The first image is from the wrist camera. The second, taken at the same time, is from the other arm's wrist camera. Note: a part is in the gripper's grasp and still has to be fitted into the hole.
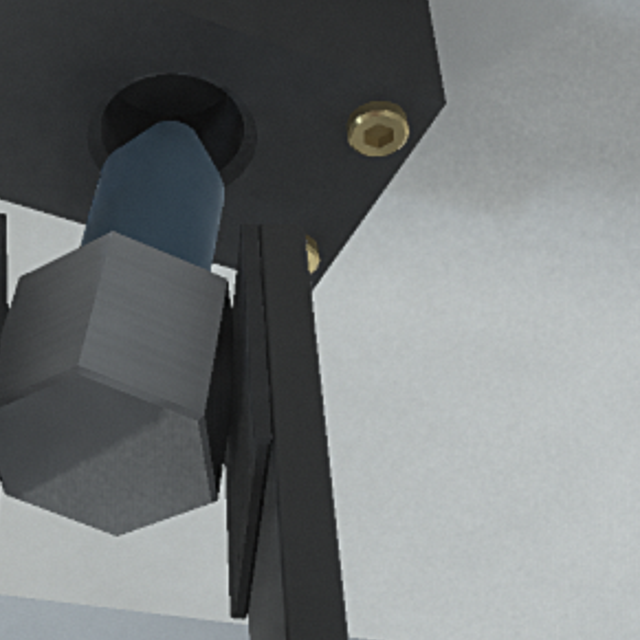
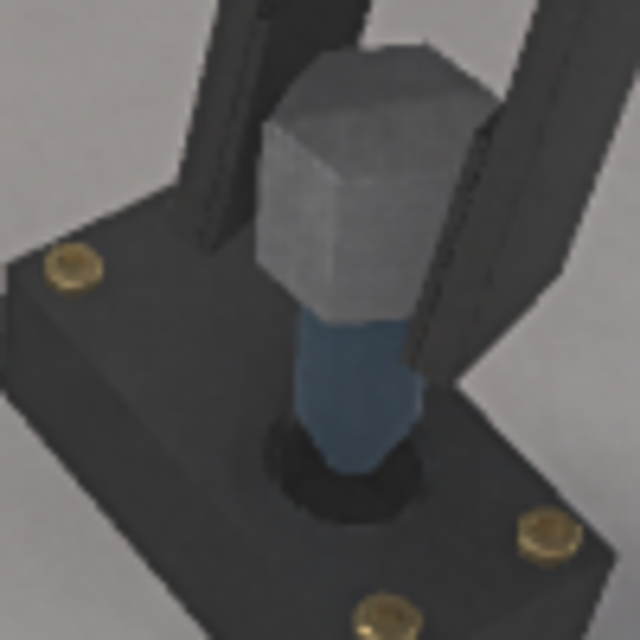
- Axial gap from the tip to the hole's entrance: 0.6 mm
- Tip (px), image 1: (172, 142)
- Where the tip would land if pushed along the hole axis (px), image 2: (351, 458)
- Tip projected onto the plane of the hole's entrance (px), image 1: (172, 138)
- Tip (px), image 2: (352, 455)
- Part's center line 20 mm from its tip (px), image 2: (365, 315)
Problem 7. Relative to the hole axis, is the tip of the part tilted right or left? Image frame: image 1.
Right
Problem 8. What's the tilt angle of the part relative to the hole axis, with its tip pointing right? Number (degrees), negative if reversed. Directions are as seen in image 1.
7.8
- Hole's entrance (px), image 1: (172, 139)
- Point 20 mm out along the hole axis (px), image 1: (170, 268)
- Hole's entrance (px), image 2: (350, 458)
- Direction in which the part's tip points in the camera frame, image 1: [0.15, -0.70, 0.70]
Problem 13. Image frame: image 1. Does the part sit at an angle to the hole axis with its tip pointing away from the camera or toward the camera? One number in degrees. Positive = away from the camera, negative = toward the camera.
2.8
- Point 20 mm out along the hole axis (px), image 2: (382, 335)
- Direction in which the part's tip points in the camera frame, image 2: [0.08, 0.62, 0.78]
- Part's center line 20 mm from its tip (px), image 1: (144, 264)
